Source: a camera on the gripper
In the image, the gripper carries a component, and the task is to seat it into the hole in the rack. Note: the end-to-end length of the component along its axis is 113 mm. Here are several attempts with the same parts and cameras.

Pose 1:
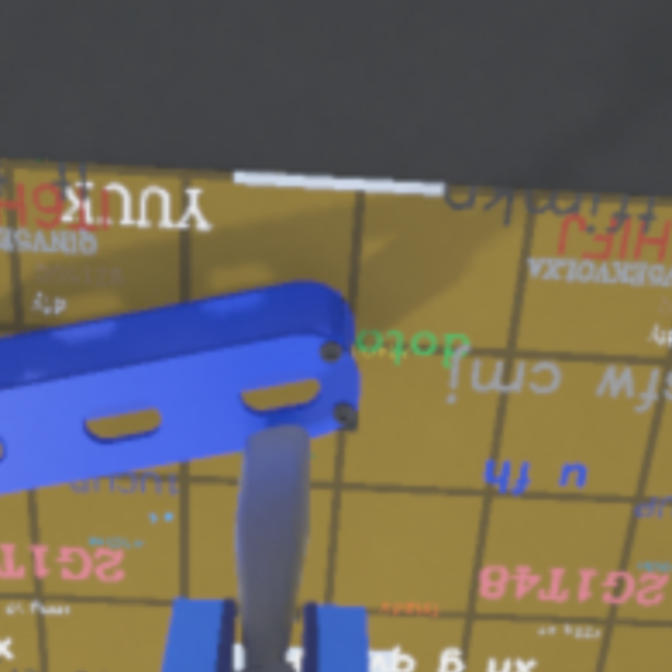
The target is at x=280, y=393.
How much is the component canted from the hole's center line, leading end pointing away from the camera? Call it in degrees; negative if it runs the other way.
0
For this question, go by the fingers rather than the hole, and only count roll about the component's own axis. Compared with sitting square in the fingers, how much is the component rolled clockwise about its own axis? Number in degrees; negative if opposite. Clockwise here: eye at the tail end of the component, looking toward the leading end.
-15
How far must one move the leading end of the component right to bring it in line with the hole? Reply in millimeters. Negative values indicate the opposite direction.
+0.1

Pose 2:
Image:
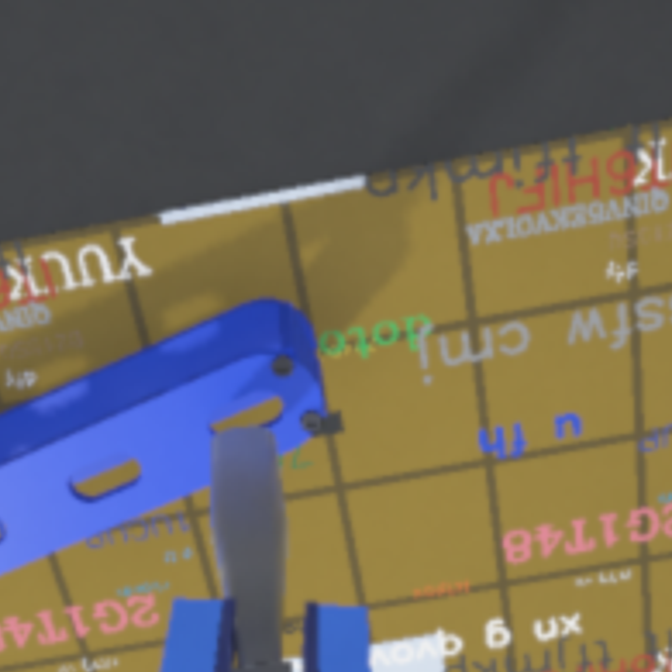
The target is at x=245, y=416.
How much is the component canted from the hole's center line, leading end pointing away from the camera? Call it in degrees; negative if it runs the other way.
0
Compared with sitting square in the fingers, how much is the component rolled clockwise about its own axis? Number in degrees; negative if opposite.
-8
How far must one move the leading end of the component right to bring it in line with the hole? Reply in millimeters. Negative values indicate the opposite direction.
+0.6

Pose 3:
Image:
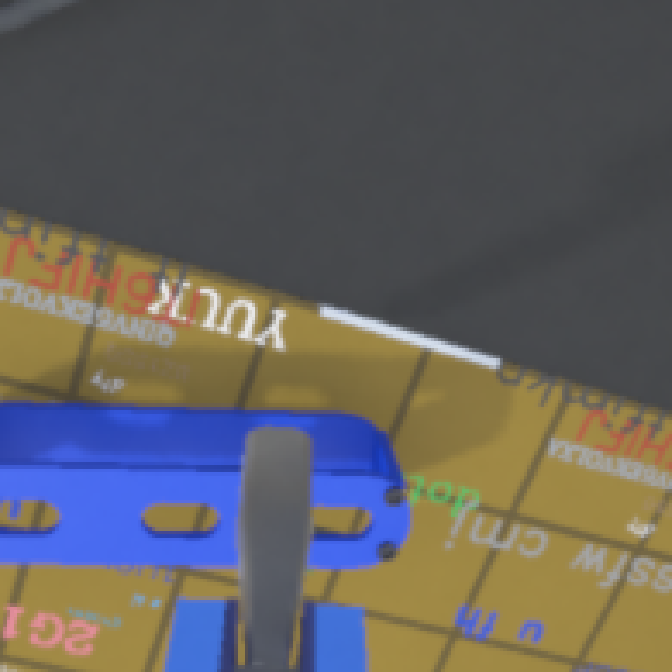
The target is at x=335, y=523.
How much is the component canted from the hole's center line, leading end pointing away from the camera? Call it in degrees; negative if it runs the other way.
-1
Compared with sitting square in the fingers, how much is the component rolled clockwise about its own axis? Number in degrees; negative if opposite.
0
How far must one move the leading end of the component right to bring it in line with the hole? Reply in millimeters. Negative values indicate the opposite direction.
+9.2

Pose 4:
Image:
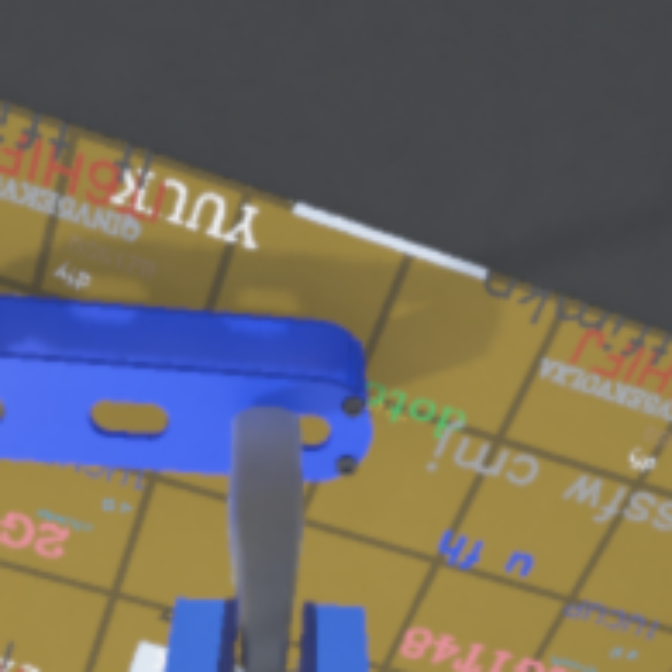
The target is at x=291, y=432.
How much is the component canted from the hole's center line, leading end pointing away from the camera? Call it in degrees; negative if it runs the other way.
-3
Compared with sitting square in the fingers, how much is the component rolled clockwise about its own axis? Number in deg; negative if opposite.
-1
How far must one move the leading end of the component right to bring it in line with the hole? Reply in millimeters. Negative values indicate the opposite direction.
+6.2

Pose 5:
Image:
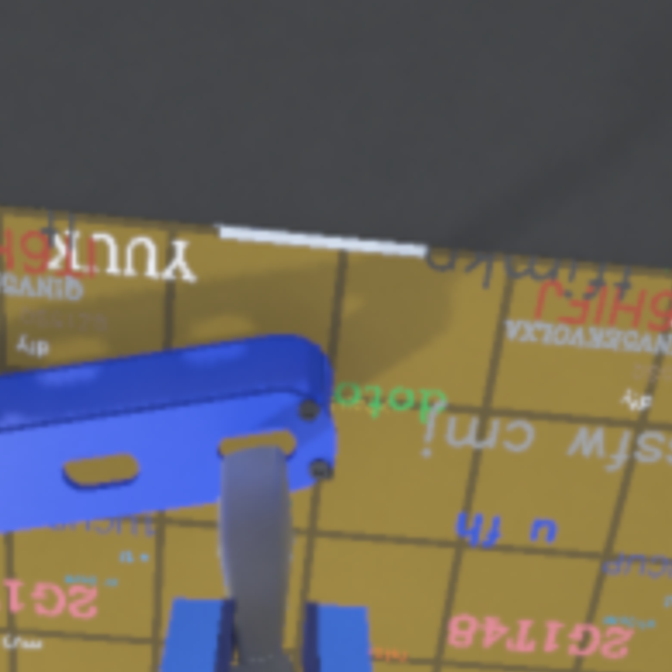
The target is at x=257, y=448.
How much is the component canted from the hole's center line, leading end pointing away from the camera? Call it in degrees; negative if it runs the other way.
+4
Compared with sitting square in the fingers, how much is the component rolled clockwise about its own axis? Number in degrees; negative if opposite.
-13
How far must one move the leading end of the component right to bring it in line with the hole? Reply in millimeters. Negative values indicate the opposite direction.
+0.8

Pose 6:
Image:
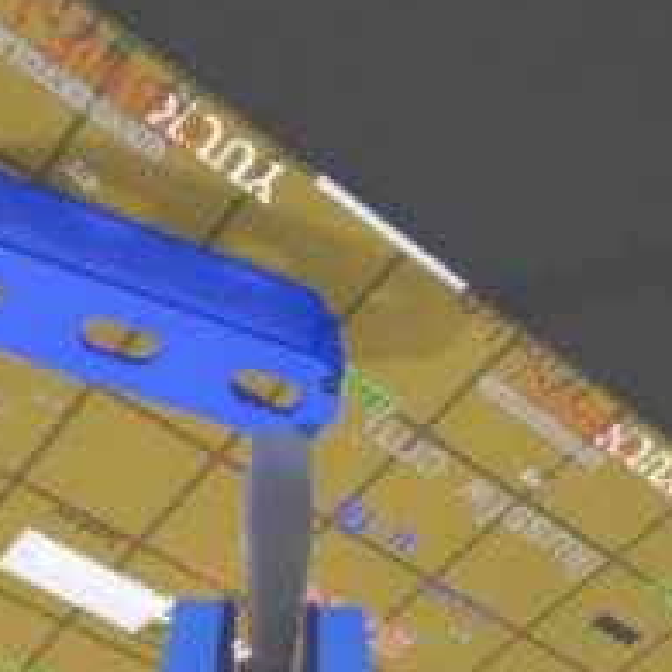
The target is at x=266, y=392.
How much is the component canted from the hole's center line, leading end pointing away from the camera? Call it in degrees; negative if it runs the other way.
+8
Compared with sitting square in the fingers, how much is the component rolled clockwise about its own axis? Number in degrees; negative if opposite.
+17
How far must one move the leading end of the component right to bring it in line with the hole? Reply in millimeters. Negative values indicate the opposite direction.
-3.4

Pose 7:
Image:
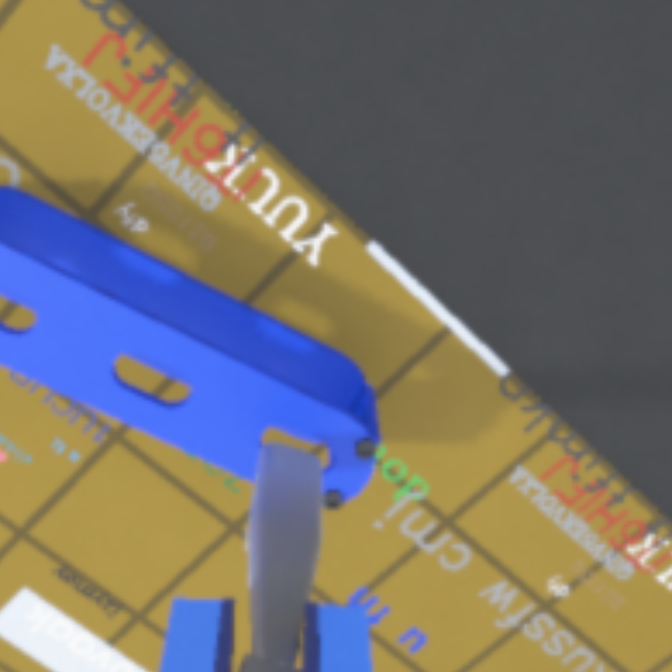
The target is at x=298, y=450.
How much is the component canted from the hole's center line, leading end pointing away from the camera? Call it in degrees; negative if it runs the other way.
+4
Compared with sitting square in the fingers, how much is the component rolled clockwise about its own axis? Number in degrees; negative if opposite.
+16
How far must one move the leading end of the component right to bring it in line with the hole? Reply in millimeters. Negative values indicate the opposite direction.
+1.6

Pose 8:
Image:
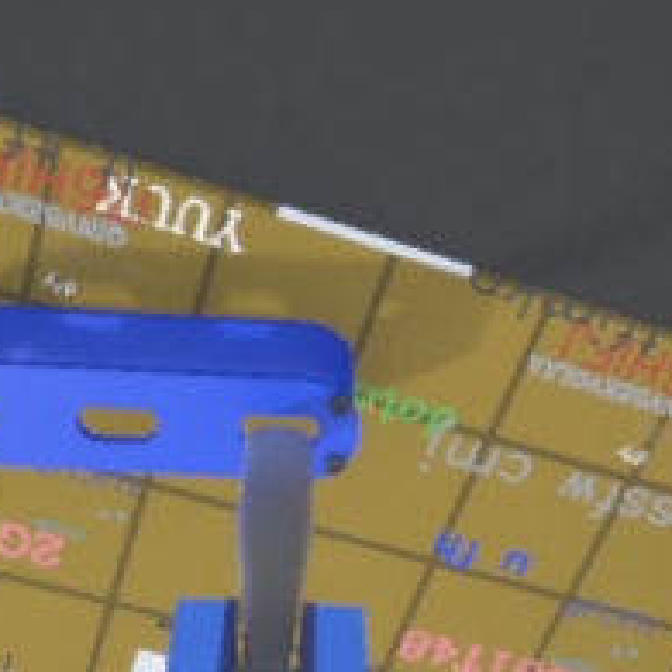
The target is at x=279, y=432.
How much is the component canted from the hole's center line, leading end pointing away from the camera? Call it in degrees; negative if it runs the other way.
0
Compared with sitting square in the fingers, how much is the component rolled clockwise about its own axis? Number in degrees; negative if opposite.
0
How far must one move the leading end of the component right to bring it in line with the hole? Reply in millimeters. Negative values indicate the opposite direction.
0.0
